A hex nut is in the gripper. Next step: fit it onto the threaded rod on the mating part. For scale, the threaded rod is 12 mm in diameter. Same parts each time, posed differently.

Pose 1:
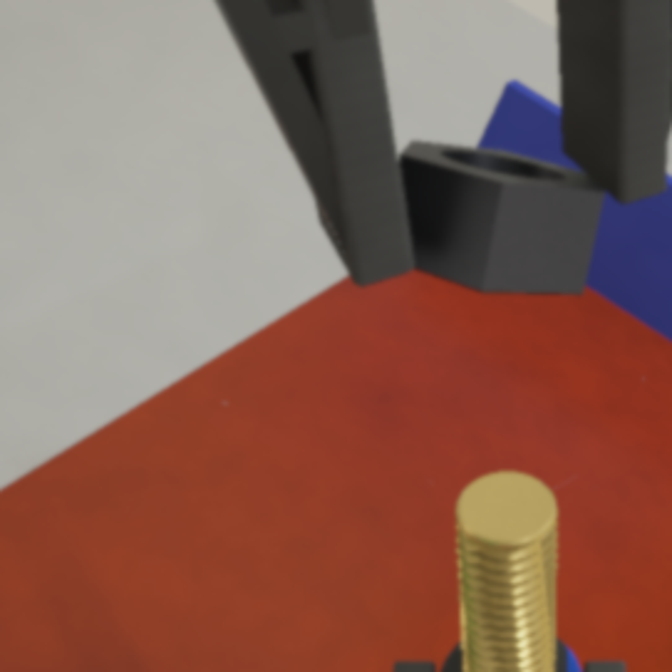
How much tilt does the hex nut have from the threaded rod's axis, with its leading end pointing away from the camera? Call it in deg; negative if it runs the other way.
-17
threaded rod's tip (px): (506, 505)
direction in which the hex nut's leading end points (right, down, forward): [-0.19, 0.96, 0.20]

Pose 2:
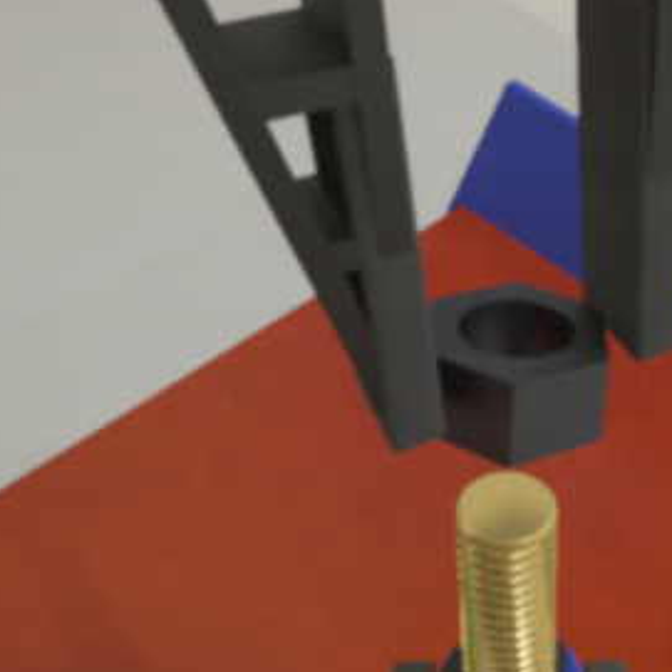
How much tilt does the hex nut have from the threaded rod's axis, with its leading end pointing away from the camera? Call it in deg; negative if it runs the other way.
-5
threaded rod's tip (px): (506, 505)
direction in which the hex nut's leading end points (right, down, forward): [-0.06, 0.92, 0.40]

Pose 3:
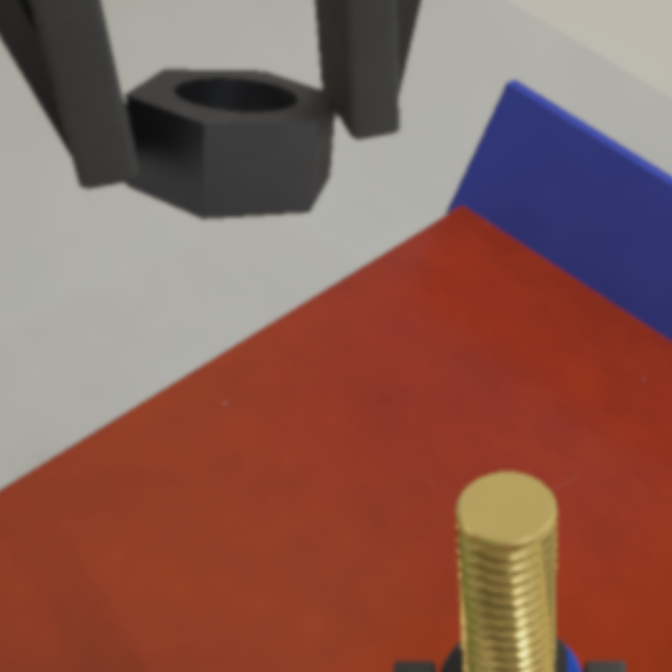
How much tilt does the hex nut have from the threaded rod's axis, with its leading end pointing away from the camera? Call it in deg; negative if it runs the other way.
-4
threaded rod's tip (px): (506, 505)
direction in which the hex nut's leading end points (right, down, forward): [-0.16, 0.91, 0.38]

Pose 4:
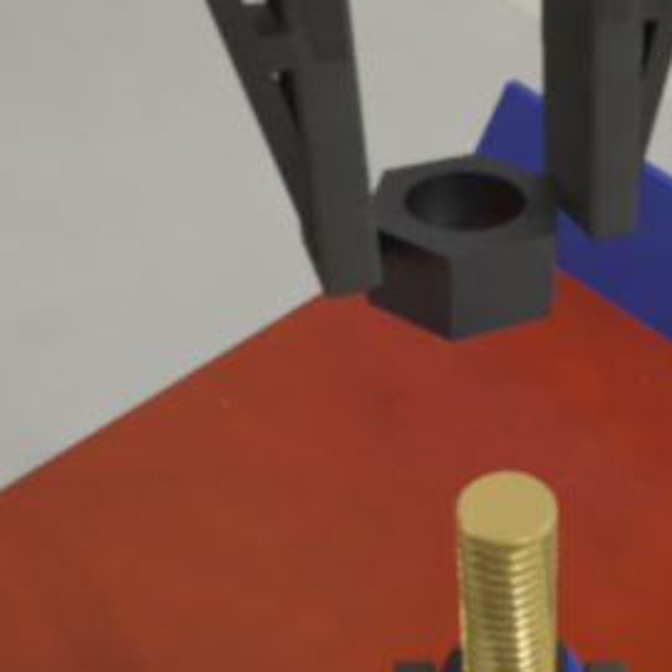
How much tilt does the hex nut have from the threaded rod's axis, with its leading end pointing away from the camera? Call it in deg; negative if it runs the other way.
2
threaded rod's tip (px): (506, 505)
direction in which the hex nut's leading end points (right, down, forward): [-0.04, 0.85, 0.52]

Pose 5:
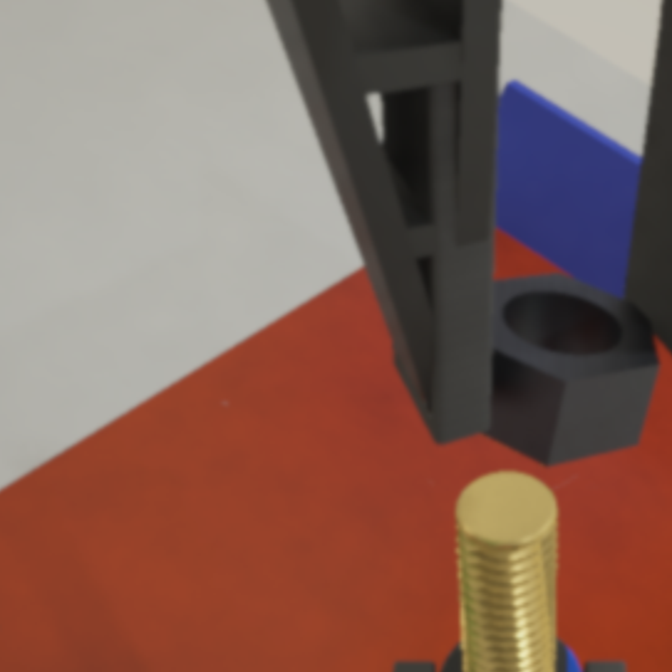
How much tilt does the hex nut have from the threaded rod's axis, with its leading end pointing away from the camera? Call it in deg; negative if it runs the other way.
-4
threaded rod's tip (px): (506, 505)
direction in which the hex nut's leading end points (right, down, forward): [-0.17, 0.90, 0.41]

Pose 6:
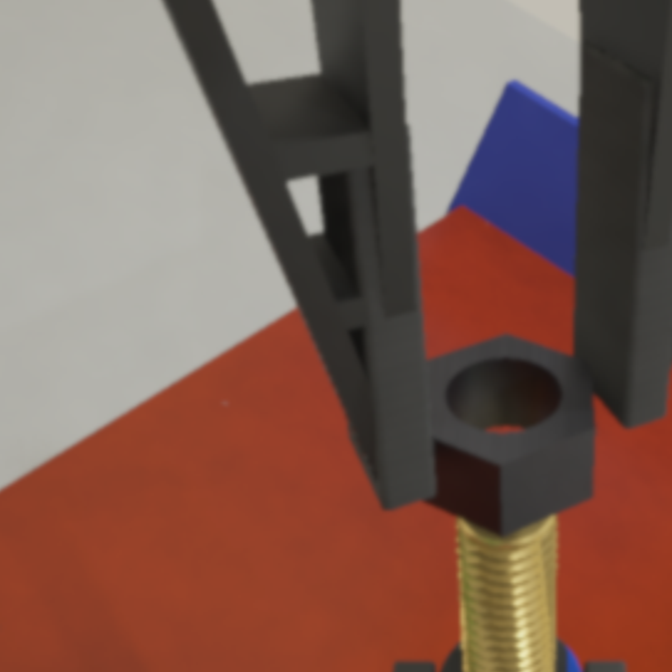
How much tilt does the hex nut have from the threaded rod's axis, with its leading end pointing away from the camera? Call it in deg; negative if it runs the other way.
0
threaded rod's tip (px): (506, 505)
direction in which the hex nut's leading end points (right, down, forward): [0.00, 0.87, 0.49]

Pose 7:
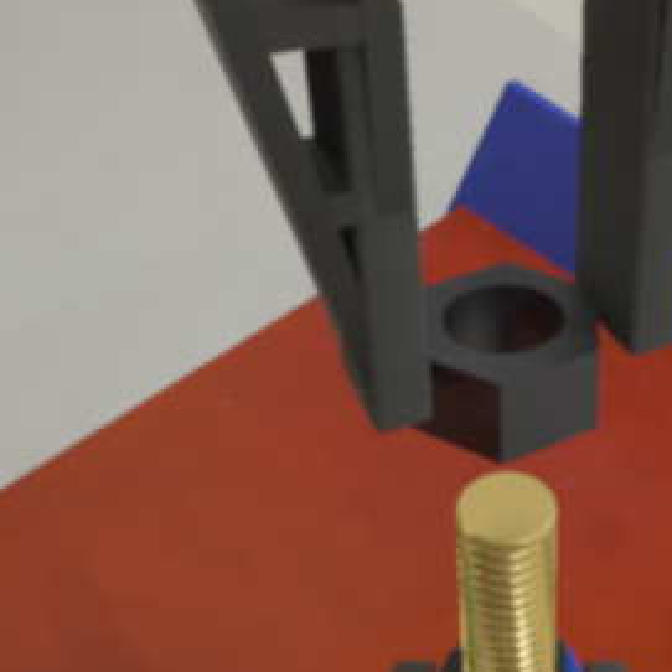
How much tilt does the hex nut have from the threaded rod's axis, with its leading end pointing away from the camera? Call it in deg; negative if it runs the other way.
0
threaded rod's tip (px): (506, 505)
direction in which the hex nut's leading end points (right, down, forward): [0.00, 0.87, 0.48]

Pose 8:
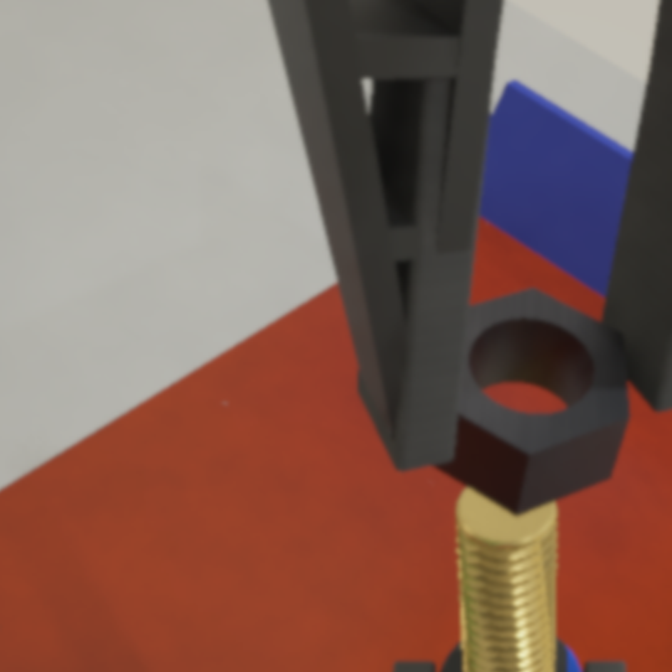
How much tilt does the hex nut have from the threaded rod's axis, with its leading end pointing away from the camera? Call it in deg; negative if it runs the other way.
11
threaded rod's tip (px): (506, 505)
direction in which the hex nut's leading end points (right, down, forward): [-0.14, 0.77, 0.63]
